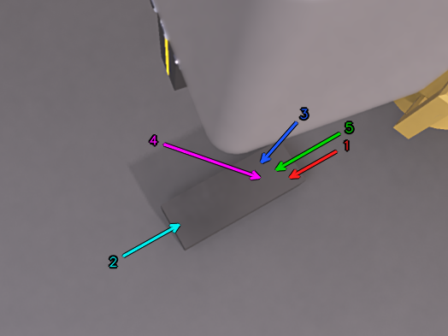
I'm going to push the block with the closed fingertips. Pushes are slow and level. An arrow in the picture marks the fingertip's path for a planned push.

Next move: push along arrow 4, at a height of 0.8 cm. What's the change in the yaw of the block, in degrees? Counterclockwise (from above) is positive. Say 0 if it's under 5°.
-22

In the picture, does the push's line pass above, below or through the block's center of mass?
Above it

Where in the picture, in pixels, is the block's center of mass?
(232, 195)

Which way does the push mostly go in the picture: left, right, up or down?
right

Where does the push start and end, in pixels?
From (164, 144) to (258, 177)
